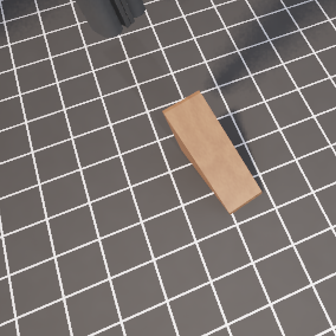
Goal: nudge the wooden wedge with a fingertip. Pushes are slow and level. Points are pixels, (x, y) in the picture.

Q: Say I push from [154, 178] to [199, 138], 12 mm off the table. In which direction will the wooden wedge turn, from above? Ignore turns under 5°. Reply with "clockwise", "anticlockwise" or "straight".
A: clockwise
